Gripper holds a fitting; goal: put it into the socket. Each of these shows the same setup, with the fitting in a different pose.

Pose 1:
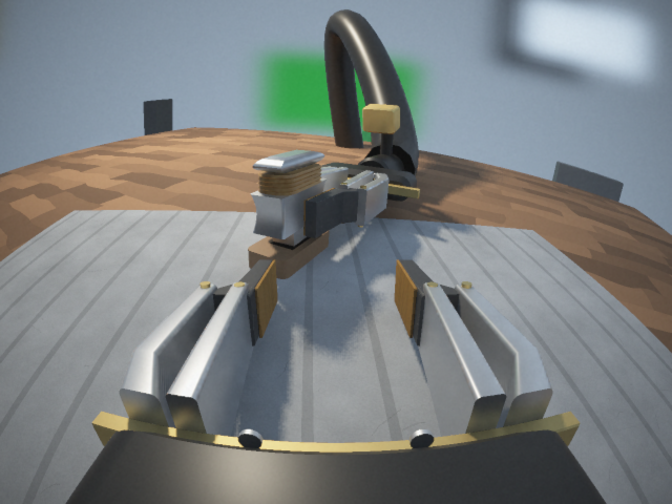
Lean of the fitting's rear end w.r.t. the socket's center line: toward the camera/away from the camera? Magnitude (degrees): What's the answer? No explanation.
1° away

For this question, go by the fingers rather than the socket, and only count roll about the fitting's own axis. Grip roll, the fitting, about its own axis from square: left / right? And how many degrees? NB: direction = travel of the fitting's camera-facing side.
2° right

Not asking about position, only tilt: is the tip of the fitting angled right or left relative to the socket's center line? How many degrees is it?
2° right

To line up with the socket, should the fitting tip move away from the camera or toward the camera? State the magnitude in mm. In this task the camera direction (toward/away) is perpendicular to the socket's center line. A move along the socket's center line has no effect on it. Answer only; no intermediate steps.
3 mm away
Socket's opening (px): [291, 240]
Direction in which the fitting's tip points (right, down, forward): [-0.04, 0.90, 0.43]

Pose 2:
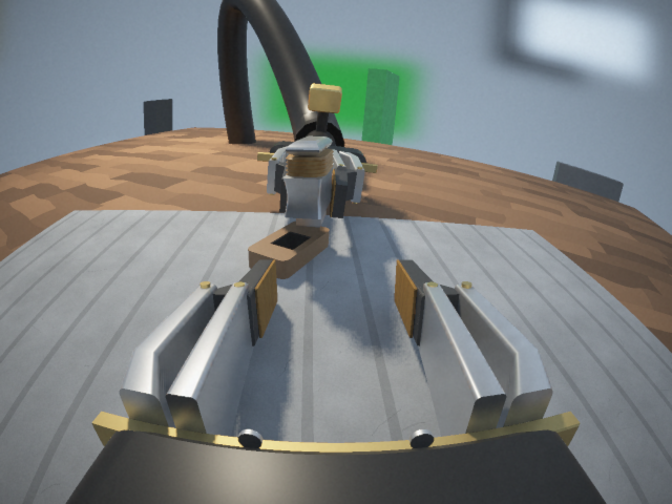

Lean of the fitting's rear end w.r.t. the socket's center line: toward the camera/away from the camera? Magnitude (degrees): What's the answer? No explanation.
1° away

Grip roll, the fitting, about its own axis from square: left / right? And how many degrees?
9° left

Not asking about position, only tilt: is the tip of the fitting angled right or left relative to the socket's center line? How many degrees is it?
3° right

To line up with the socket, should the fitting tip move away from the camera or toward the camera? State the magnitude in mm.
7 mm toward
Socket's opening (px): [291, 240]
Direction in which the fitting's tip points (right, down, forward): [-0.02, 0.90, 0.43]

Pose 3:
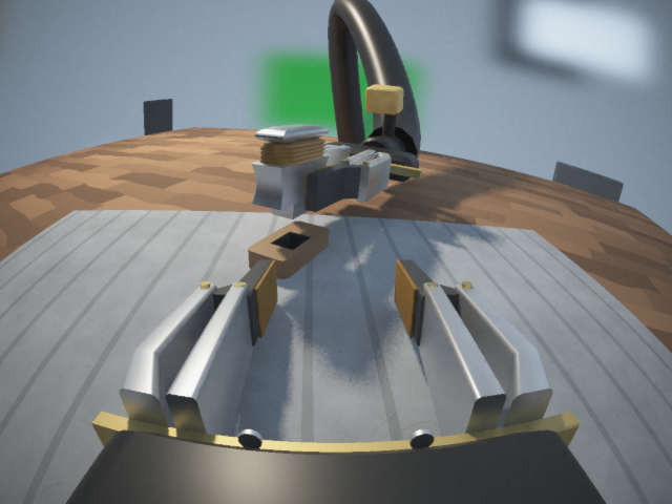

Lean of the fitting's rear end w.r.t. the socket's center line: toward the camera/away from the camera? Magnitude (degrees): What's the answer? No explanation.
0°

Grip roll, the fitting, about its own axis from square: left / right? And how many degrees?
0°

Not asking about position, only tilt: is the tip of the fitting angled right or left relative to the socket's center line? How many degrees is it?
0°

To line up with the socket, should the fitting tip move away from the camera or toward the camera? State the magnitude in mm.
0 mm
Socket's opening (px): [291, 240]
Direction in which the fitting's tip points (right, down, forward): [-0.07, 0.89, 0.44]

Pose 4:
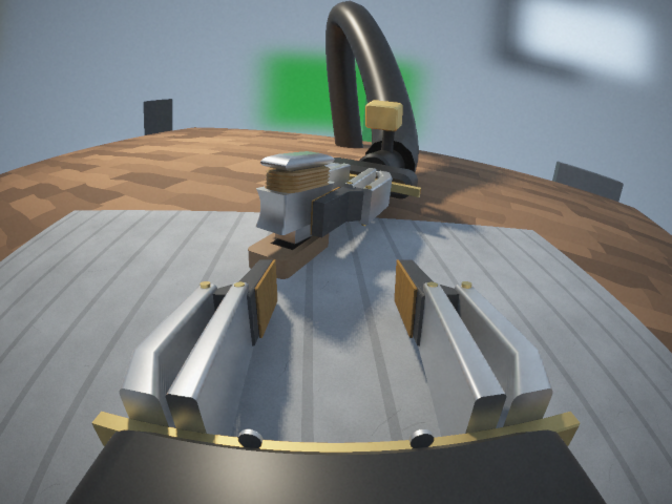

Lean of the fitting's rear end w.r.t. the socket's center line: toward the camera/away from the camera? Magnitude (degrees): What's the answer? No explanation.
3° away

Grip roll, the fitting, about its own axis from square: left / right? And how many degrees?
5° left

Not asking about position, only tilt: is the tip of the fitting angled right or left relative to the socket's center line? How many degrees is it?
2° left

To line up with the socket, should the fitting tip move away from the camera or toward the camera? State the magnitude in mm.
1 mm toward
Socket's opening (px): [291, 240]
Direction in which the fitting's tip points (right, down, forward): [-0.10, 0.91, 0.40]

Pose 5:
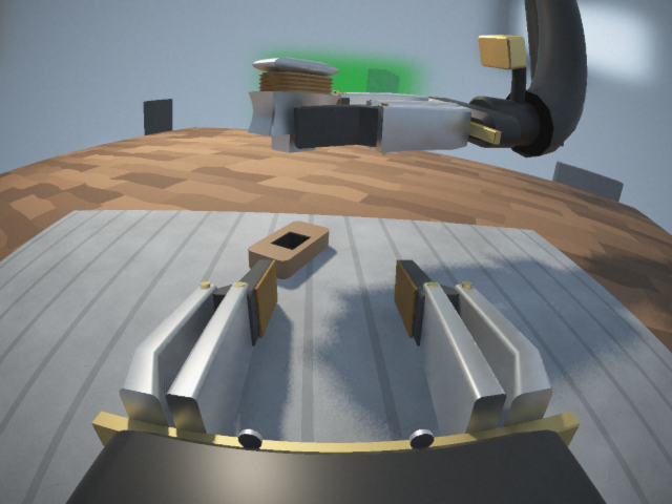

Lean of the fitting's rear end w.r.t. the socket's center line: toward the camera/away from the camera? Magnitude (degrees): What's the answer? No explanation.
0°

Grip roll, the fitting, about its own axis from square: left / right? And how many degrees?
29° right

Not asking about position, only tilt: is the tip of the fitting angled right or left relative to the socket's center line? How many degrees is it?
0°

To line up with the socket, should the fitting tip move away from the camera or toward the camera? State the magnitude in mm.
2 mm toward
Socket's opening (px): [291, 240]
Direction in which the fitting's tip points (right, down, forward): [-0.07, 0.89, 0.44]

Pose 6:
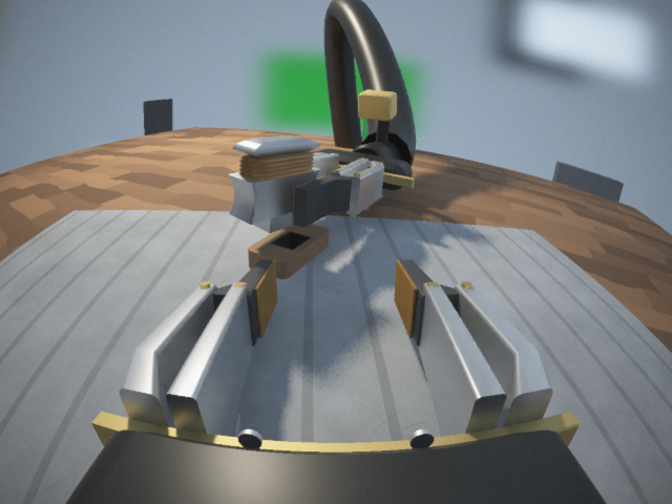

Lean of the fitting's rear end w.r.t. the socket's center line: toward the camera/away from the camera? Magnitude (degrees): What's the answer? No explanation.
2° toward

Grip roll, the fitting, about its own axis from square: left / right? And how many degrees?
12° left

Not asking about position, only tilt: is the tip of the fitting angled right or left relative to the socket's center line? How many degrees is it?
2° left

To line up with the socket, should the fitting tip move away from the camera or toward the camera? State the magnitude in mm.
5 mm away
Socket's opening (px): [291, 240]
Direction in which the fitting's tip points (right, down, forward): [-0.12, 0.88, 0.46]
